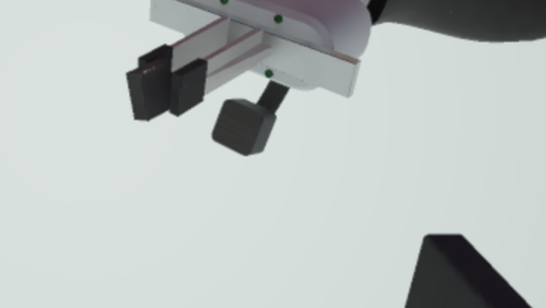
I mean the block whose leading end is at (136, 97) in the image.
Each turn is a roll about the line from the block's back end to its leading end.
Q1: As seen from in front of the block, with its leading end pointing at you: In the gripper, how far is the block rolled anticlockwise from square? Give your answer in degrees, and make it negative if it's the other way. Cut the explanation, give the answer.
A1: 20
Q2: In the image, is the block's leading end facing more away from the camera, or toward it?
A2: toward
